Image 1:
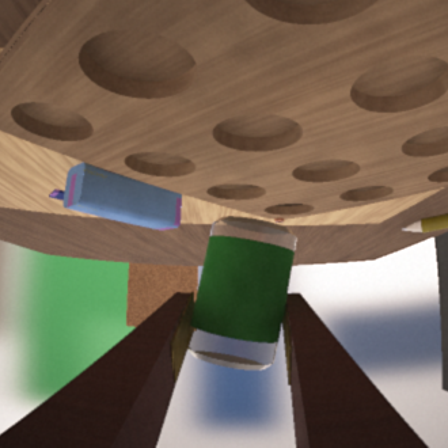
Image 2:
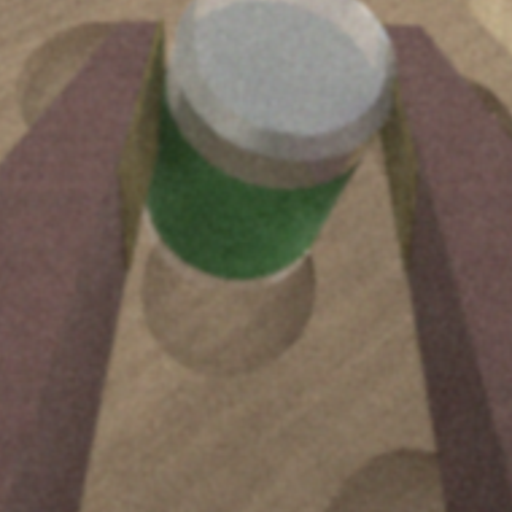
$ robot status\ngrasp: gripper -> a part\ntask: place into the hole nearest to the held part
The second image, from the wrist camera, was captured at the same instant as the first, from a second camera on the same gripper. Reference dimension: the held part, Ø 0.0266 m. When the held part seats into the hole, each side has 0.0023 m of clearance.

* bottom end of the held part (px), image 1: (255, 225)
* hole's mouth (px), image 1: (257, 134)
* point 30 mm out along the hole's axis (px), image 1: (259, 221)
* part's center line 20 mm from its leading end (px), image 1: (243, 288)
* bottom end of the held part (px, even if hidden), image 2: (230, 208)
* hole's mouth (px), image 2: (228, 283)
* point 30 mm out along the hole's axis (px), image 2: (223, 208)
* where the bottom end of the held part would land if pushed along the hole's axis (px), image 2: (234, 287)
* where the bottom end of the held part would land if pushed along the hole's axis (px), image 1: (254, 133)
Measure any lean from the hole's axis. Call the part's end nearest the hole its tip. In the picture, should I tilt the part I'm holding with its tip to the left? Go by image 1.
Yes
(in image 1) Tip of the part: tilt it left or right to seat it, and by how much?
Left by 11°
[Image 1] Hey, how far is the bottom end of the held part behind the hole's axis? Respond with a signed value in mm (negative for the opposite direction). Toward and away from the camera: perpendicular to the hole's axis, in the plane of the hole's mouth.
-0.8
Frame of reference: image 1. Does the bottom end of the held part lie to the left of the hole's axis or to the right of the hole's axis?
left
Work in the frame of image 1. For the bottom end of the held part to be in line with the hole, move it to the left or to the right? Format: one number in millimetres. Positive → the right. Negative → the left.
1.1
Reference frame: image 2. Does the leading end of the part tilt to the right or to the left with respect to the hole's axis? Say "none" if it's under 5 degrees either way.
left
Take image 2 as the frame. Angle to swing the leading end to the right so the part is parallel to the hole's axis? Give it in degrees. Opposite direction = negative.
11
